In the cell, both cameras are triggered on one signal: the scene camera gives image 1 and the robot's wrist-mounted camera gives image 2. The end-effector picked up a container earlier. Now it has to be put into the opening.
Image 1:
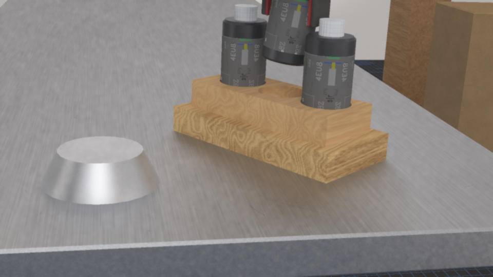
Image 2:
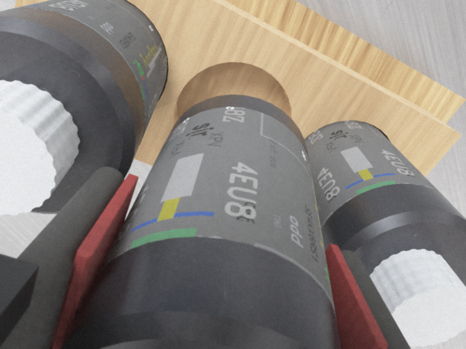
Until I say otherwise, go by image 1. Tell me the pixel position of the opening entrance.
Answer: (282, 91)

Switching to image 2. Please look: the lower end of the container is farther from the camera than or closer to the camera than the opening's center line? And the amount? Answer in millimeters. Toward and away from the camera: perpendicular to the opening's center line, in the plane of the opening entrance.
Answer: 0 mm

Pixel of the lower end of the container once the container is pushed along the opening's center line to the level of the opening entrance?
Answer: (232, 122)

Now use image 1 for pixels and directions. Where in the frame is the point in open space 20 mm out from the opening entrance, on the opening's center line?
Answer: (283, 68)

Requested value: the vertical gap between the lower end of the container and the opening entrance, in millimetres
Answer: 27 mm

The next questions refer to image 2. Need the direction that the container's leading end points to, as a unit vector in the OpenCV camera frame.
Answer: [0.09, -0.55, 0.83]

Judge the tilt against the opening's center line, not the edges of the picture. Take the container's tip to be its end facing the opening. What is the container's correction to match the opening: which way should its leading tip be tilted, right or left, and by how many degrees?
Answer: Left, 8 degrees

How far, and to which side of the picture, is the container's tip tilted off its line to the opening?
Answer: 8° to the right

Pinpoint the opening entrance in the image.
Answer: (233, 121)

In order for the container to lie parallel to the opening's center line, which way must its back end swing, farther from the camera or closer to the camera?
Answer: Closer

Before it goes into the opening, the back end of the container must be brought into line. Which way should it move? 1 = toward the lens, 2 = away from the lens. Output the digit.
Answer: 1

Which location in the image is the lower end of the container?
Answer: (236, 158)

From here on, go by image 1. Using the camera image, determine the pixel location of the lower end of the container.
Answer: (284, 60)

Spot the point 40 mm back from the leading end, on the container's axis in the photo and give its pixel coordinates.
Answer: (294, 13)

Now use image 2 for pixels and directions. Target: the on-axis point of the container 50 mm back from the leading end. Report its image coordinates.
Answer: (214, 305)

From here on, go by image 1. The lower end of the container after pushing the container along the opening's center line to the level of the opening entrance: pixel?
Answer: (282, 91)
